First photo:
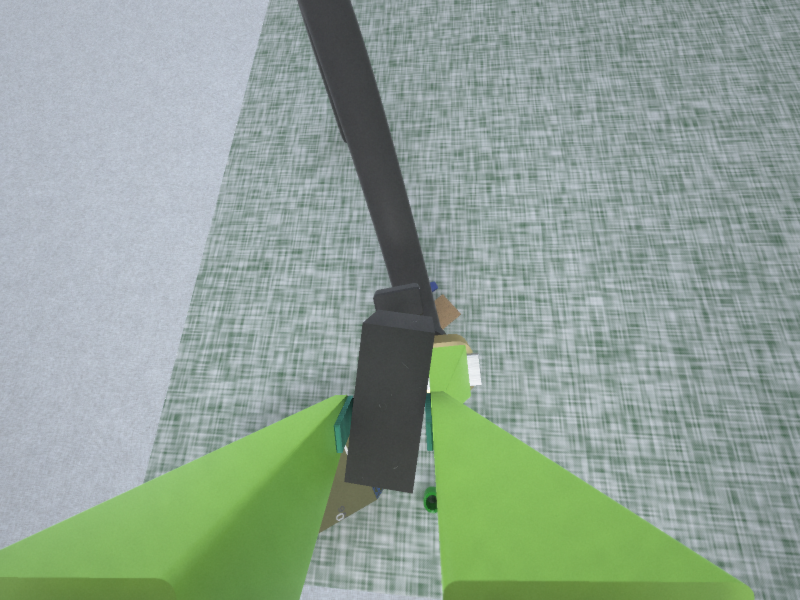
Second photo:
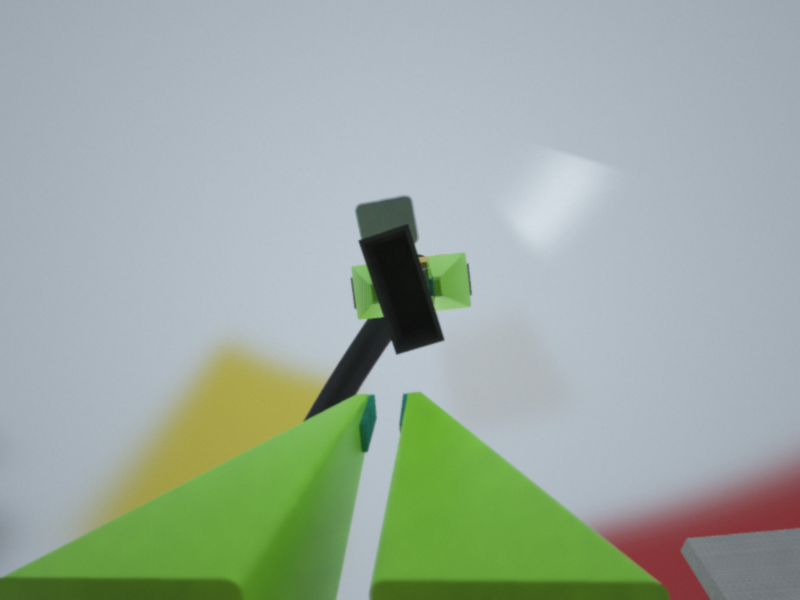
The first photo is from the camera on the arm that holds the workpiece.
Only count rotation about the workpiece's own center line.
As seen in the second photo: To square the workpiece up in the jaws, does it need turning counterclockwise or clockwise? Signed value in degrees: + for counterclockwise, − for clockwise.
-11
